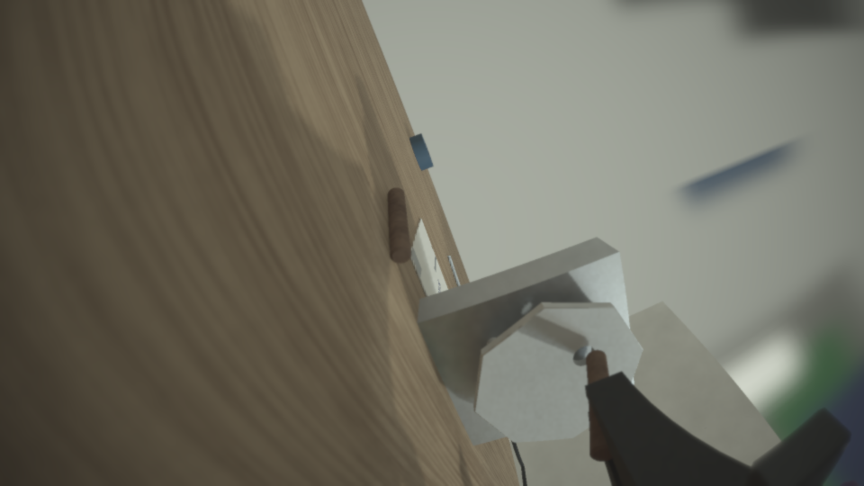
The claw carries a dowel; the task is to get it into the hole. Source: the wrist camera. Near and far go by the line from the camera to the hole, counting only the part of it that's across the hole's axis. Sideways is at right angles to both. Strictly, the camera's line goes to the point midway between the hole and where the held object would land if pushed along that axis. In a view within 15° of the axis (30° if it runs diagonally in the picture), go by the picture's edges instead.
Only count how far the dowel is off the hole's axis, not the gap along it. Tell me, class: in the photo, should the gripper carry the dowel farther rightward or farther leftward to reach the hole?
It should carry it farther leftward.

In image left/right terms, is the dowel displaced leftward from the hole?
No

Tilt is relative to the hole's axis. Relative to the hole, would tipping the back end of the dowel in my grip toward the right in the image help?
Yes
